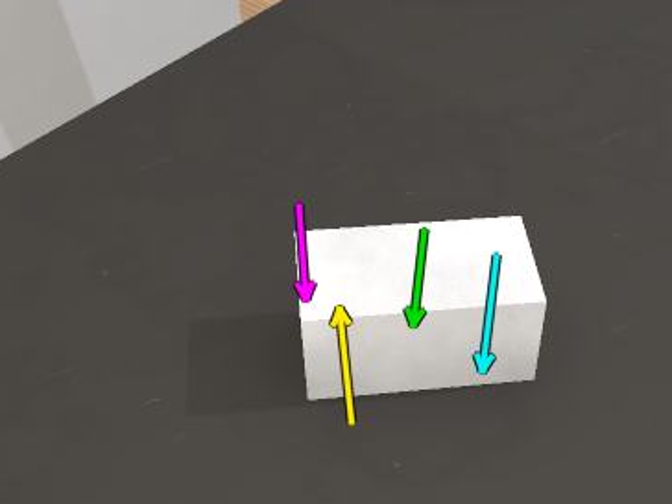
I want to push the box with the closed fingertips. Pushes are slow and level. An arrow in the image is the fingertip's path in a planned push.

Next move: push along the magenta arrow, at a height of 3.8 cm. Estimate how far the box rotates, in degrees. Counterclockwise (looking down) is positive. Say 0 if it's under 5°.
36
